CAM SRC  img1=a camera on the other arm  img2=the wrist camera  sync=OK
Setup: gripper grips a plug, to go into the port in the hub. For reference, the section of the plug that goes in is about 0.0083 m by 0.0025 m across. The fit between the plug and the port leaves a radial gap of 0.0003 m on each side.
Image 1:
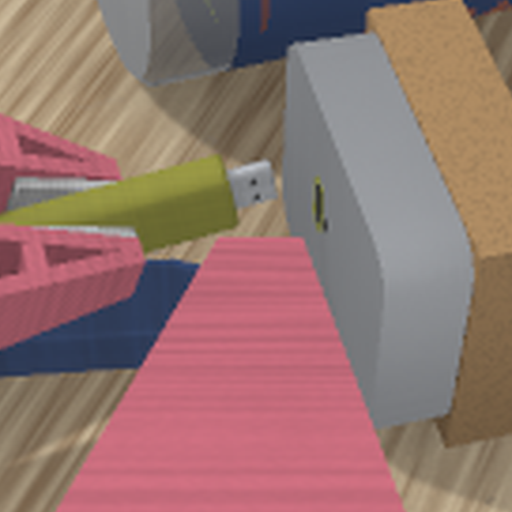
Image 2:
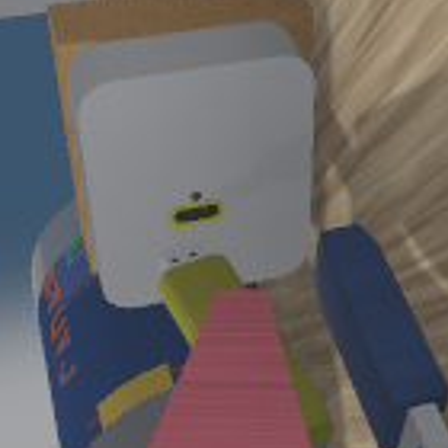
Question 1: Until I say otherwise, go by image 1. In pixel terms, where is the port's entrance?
(318, 205)
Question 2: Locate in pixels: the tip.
(273, 178)
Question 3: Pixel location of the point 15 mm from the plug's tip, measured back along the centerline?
(180, 204)
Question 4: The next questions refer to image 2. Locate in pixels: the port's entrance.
(197, 213)
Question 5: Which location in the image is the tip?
(177, 251)
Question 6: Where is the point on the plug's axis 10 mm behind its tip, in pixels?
(199, 285)
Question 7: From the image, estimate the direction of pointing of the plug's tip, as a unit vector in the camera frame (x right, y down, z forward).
[-0.49, -0.56, 0.67]
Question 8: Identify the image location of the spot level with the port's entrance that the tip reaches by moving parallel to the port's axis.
(169, 228)
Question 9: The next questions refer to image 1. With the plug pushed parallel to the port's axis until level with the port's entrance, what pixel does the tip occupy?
(316, 171)
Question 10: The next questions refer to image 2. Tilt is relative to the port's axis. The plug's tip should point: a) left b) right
b
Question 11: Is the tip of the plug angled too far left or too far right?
Too far left
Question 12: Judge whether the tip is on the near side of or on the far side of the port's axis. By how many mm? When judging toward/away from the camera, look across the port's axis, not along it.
1.0 mm to the far side
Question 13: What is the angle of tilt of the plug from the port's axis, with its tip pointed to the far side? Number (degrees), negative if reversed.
-3
